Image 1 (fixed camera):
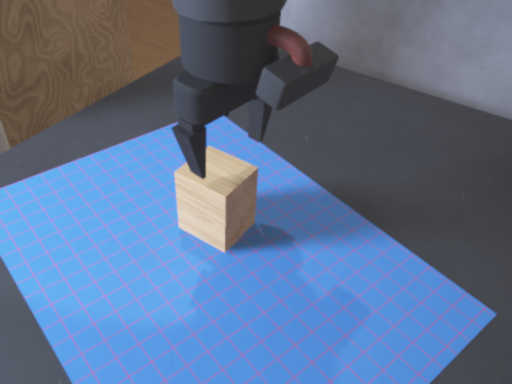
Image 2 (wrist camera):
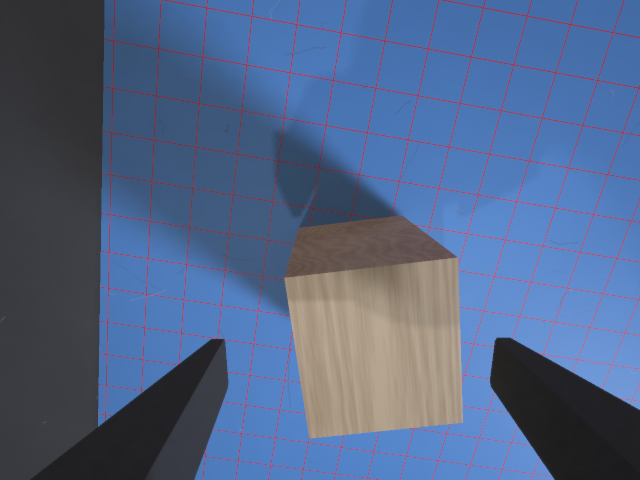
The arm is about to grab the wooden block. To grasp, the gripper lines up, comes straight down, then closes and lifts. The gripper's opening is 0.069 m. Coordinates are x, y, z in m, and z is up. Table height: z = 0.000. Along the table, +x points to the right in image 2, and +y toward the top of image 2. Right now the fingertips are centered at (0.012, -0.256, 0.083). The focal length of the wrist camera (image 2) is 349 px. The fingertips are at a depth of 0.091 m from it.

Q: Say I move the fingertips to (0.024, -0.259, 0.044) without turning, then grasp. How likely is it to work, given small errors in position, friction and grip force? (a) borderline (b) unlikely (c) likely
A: c
